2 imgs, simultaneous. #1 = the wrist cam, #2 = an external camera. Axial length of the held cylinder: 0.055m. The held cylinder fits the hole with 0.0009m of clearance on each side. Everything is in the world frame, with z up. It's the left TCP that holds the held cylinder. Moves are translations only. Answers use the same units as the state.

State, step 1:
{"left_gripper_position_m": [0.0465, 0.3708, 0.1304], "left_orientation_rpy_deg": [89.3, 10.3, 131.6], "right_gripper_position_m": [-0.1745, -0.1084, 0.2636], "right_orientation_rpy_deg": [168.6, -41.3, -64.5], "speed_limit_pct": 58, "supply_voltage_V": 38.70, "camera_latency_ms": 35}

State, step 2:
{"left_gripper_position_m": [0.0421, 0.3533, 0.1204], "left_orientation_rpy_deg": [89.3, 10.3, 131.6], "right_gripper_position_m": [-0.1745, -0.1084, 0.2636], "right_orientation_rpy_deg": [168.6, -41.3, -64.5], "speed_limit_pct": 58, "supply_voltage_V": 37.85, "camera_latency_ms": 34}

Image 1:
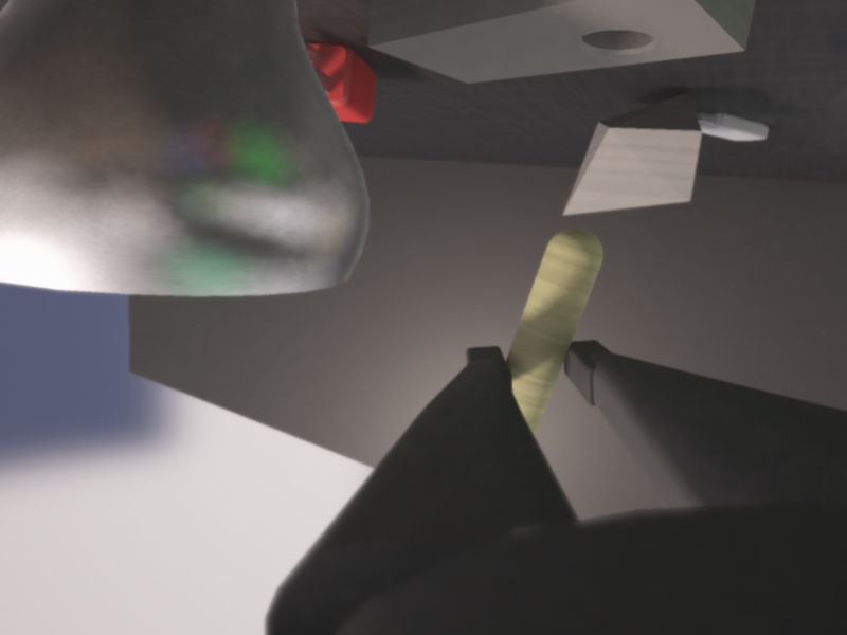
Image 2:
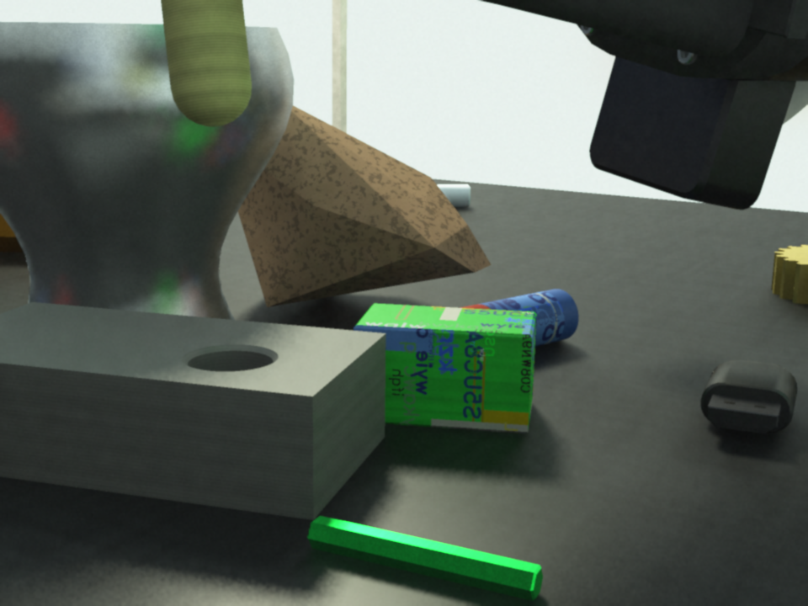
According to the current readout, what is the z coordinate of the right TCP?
0.2636 m
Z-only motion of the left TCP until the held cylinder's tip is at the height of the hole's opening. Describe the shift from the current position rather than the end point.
[0.0000, 0.0000, -0.0429]
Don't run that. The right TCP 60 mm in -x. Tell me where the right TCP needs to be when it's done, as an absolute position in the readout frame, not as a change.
[-0.2345, -0.1084, 0.2636]
